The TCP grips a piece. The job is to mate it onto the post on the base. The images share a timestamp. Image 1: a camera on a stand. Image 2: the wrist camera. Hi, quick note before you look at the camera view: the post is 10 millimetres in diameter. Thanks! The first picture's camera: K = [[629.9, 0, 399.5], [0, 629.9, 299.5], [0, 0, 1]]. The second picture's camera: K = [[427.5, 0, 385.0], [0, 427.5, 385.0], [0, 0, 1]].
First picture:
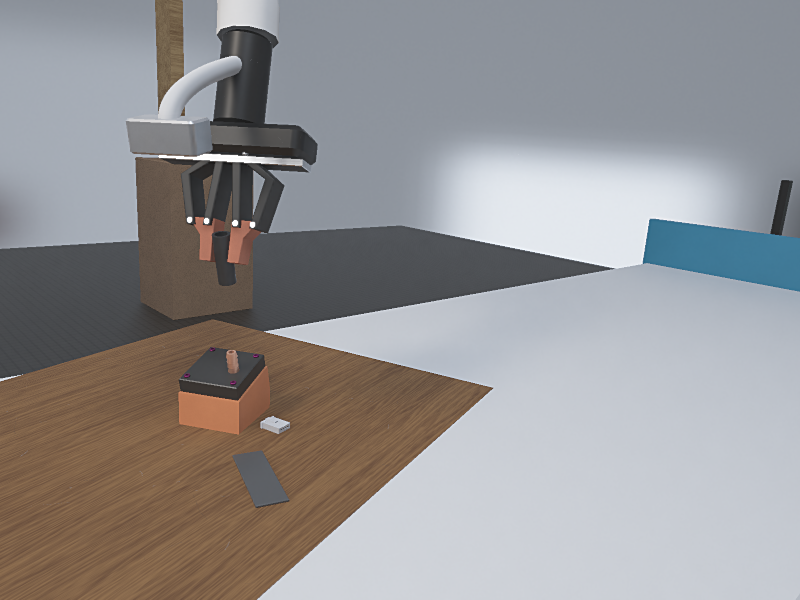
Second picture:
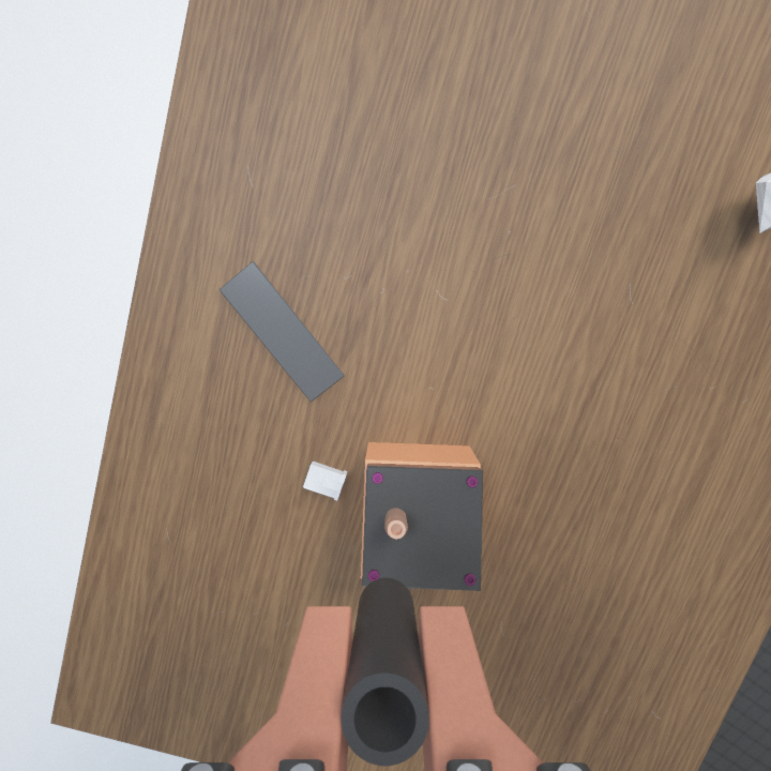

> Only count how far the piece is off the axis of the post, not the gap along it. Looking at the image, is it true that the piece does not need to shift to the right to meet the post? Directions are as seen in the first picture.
Yes
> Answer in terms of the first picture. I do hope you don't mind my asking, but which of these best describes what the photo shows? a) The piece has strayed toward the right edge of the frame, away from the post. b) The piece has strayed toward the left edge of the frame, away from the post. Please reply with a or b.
a
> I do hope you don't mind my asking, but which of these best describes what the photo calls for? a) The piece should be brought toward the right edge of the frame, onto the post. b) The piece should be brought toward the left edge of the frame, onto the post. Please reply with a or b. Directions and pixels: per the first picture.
b
